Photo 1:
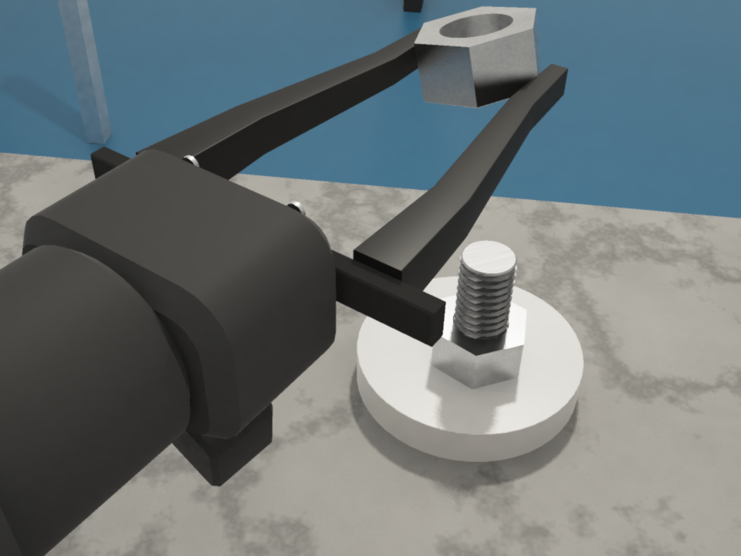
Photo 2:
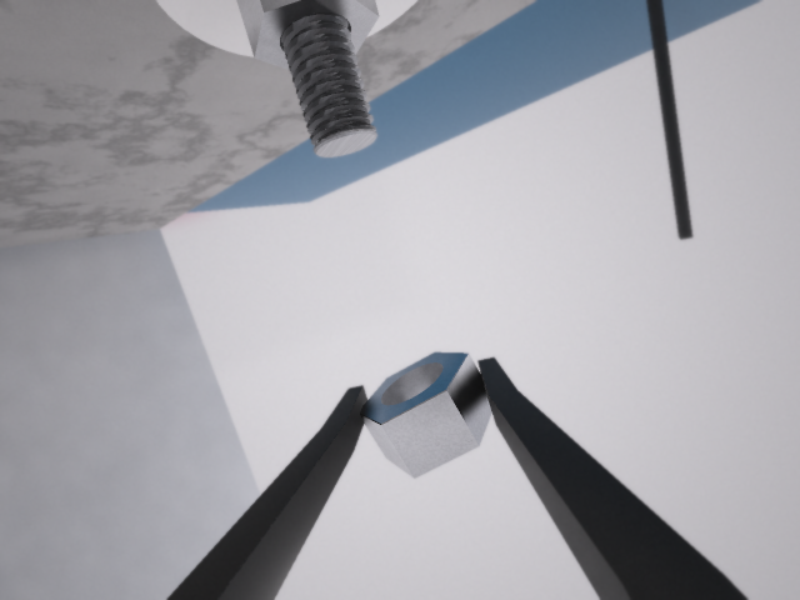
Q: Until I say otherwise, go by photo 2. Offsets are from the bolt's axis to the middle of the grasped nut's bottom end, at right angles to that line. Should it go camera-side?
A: No.

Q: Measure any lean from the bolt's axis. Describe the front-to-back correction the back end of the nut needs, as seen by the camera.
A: Leaning away from the camera

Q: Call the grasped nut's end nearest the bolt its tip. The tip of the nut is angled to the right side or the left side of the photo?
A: It is angled to the left side.

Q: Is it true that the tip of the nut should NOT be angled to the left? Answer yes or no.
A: yes

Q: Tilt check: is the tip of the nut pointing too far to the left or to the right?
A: left
